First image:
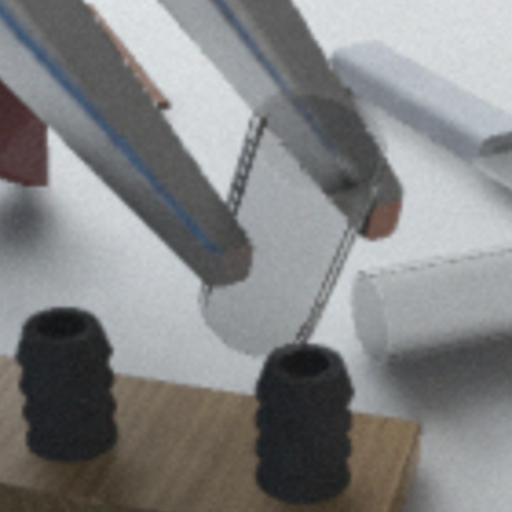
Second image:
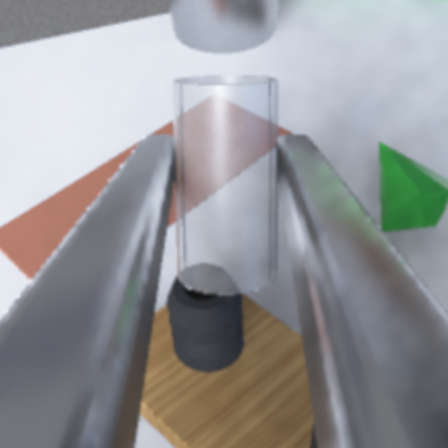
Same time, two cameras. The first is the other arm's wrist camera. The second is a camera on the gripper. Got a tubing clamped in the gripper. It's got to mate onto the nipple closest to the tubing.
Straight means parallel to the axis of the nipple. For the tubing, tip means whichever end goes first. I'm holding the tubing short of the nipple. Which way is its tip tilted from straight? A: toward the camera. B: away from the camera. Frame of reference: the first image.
B
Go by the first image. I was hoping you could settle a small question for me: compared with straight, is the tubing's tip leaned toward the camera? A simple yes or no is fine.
No
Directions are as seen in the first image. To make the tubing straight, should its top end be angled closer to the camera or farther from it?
It should be angled farther from the camera.
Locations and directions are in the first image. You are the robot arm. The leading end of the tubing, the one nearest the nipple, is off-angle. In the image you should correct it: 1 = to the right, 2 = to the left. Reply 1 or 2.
1
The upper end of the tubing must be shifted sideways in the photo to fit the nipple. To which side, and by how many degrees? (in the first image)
Left, 13°
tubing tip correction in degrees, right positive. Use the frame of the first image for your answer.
13
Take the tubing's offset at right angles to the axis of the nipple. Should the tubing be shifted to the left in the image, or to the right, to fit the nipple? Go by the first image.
It should be shifted to the right.
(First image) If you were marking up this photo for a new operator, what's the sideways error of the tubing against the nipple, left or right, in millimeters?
Left, 7.0 mm
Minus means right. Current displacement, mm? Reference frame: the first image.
7.0 mm
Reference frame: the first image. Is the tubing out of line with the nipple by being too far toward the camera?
No
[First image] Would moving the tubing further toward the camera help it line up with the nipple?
Yes
